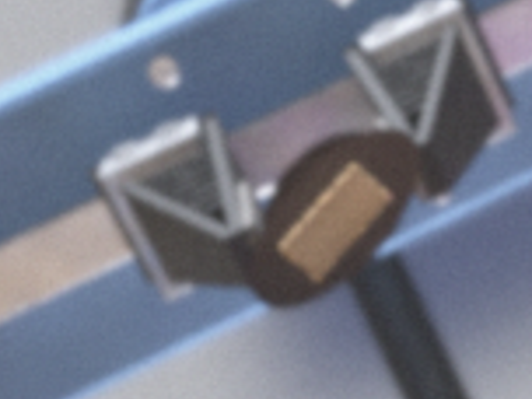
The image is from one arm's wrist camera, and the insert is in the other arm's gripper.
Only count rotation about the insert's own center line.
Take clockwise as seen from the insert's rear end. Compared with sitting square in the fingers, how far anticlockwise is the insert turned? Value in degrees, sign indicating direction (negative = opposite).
-22
